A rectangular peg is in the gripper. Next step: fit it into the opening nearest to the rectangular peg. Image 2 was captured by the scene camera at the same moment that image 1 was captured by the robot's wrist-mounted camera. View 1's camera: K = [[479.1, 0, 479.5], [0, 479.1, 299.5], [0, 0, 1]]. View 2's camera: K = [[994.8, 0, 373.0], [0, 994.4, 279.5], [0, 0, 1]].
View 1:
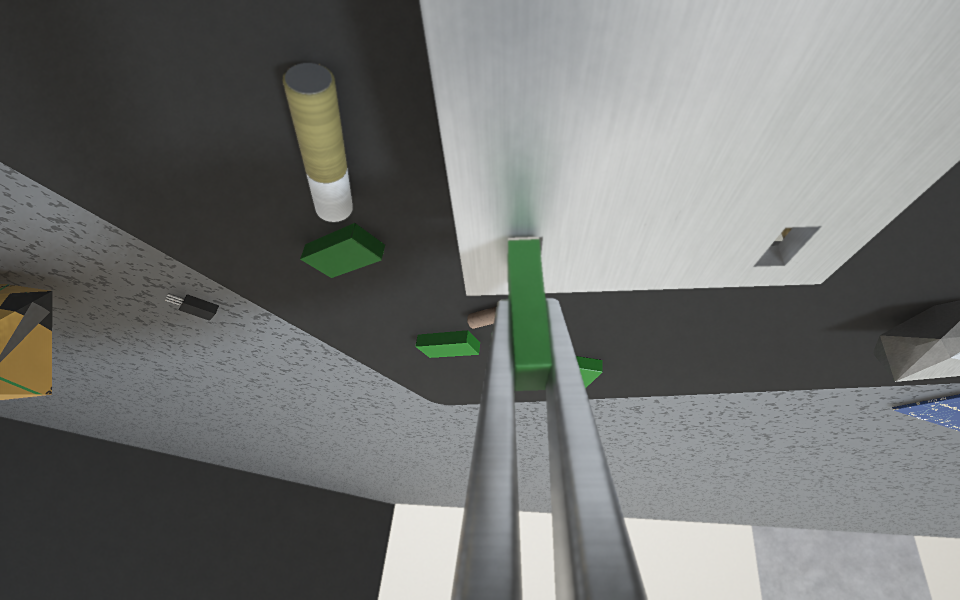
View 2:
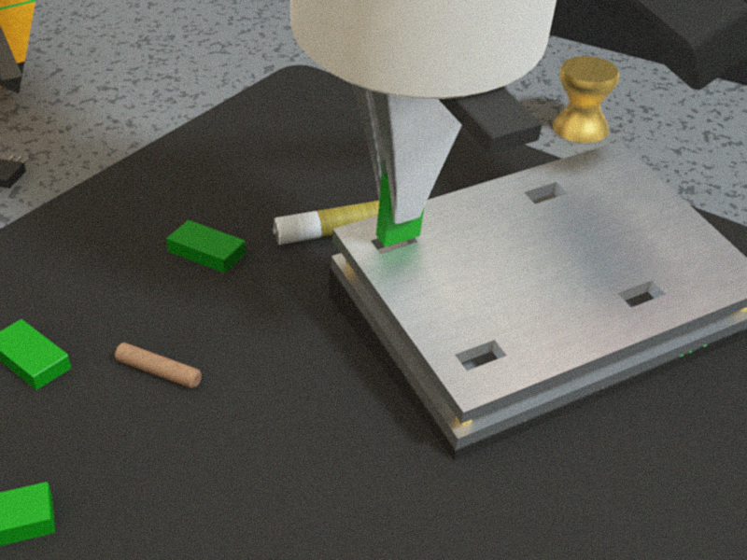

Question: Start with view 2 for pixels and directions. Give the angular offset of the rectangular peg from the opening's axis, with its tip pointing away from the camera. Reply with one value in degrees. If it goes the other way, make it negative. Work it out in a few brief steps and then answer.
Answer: If it were straight, the rectangular peg would be seen about 47° from end-on
It's seen about 47° from end-on
Its rear end leans 47 - 47 = 0°
So: 0

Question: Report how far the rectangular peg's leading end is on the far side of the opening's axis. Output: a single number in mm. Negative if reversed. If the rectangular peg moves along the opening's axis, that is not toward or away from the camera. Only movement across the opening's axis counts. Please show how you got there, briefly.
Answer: View 2: tip at (397, 236), opening at (394, 241)
View 1: tip at (522, 257), opening at (524, 257)
Let g be the gap along the axis, d the offset away from view 2's camera, and s the offset to the right in view 2
s ≈ 1.1 mm
In view 2 it looks 1.9 mm out along the axis: 0.73 g + 0.68 d = 1.9
In view 1 it looks 0.1 mm out along the axis: 0.83 g - 0.33 d - 0.44 s = 0.1
Solving: g = 1.3 mm, d = 1.4 mm
So: 1.4

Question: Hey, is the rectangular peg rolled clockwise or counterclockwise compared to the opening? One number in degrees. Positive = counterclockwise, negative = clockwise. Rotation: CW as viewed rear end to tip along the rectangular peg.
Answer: -1

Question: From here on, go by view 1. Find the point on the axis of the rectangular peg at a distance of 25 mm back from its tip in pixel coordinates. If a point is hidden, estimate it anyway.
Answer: (530, 368)

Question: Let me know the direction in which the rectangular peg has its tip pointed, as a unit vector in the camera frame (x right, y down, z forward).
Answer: [-0.02, -0.88, 0.48]

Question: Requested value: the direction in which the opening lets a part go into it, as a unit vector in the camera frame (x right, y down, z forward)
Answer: [-0.01, -0.88, 0.48]

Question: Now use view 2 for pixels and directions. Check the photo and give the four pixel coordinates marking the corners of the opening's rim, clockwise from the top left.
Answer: (370, 240), (407, 228), (418, 241), (380, 254)

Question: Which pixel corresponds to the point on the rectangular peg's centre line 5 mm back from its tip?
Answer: (399, 225)

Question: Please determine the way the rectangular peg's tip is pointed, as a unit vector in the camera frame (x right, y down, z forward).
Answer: [-0.07, 0.69, 0.72]

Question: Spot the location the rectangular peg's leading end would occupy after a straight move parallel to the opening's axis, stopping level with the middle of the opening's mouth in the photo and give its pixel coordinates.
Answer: (397, 238)

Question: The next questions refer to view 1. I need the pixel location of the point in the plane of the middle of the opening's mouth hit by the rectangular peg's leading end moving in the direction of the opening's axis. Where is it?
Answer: (522, 252)
